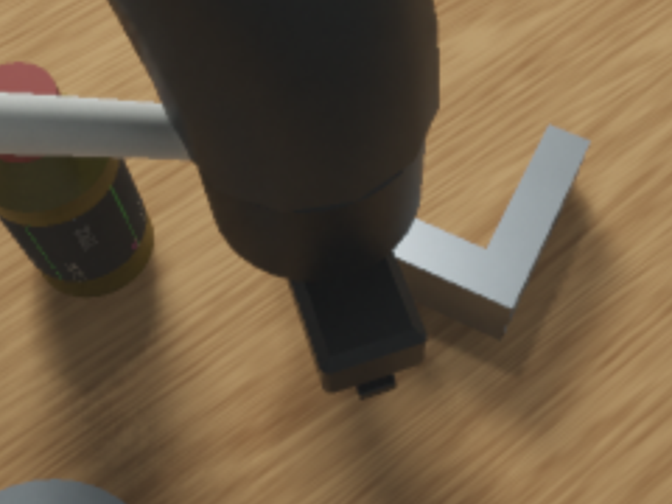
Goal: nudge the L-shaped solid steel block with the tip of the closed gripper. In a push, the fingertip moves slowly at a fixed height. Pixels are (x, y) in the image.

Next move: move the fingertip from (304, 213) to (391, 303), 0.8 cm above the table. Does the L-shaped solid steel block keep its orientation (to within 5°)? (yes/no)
no
